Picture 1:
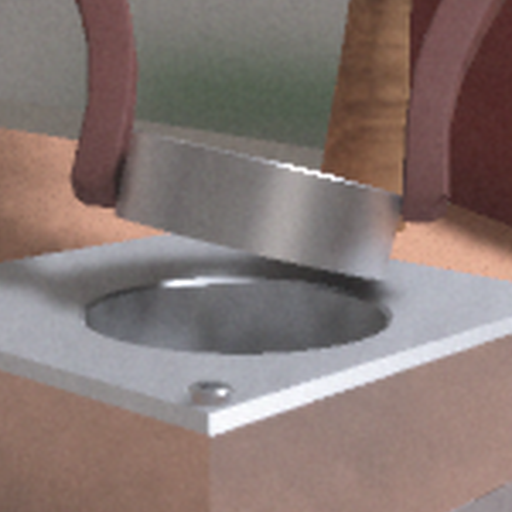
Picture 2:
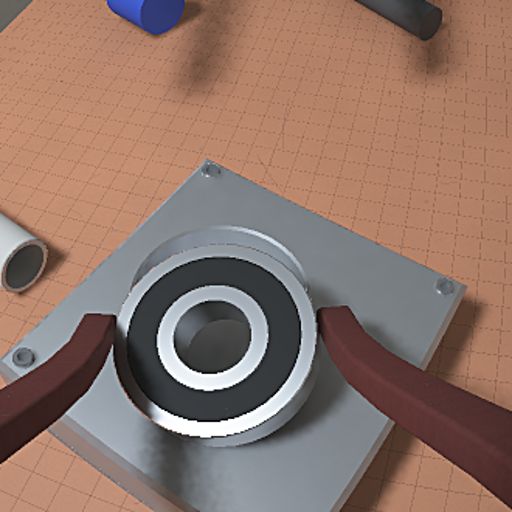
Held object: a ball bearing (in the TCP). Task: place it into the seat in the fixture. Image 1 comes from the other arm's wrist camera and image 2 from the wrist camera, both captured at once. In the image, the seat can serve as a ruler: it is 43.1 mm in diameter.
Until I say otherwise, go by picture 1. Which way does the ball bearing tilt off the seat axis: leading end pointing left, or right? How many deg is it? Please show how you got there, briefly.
Leading end at (250, 247)
10 mm back along its center line: (265, 184)
If it were straight, that would be at (251, 183)
The difference has a component of 14.2 px right
At about 6.52 px/mm, that's 14.2 / 6.52 = 2.2 mm
Its tail end leans asin(2.2 / 10) = 13° that way, so its leading end points left
Answer: 13° left
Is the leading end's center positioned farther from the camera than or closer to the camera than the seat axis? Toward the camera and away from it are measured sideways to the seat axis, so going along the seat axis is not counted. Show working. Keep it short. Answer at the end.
Picture 1: leading end at (250, 247), seat at (238, 312)
Picture 2: leading end at (223, 353), seat at (220, 296)
Let g be the gap along the axis, d the offset away from picture 1's camera, and s the offset to the right in picture 1
s ≈ 1.8 mm
In picture 1 it looks 10.1 mm out along the axis: 0.97 g + 0.24 d = 10.1
In picture 2 it looks -12.8 mm out along the axis: 0.52 g - 0.84 d - 0.13 s = -12.8
Solving: g = 5.8 mm, d = 18.6 mm
Answer: farther
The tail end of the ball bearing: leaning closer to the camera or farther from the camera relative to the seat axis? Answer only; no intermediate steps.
farther
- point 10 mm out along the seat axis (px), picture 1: (238, 243)
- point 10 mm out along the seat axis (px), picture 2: (220, 274)
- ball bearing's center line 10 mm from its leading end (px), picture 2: (214, 340)
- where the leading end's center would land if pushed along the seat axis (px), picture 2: (223, 364)
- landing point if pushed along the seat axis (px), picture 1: (250, 283)
